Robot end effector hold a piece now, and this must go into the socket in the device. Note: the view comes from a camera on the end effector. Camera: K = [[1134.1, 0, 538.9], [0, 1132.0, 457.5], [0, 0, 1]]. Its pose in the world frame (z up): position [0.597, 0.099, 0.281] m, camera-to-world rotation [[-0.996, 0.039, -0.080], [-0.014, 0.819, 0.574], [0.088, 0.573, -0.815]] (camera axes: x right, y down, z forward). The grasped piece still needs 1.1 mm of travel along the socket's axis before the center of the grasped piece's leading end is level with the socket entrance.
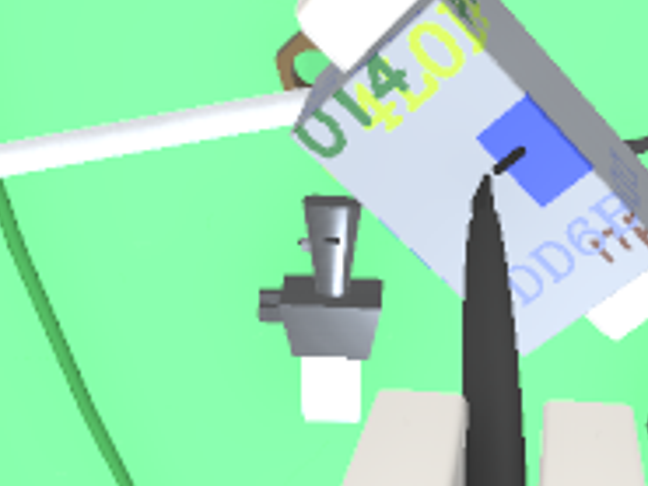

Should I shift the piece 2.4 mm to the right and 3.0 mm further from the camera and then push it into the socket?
No. That move goes the wrong way. Tilt the piece's tail end 6.7° to the left and 7.4° nearer to the camera, pivoting on its tip. Turn it 24.9° clockwise, as seen from its tail end. Shift the piece 2.4 mm to the right and 3.0 mm nearer to the camera. Then guide it straight in.
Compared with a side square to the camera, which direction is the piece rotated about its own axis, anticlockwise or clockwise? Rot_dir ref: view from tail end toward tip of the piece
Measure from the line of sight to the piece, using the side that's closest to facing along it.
clockwise
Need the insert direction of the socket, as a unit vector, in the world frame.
[-0.12, -0.10, -0.99]
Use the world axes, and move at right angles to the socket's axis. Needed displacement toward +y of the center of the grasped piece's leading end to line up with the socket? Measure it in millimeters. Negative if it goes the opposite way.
-2.7
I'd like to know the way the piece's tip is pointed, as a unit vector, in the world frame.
[-0.02, -0.24, -0.97]
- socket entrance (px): (509, 160)
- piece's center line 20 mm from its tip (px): (487, 318)
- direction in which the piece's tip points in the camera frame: [-0.06, -0.75, 0.66]
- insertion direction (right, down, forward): [0.04, -0.65, 0.76]
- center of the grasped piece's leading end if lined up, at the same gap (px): (508, 165)
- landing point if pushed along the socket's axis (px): (482, 183)
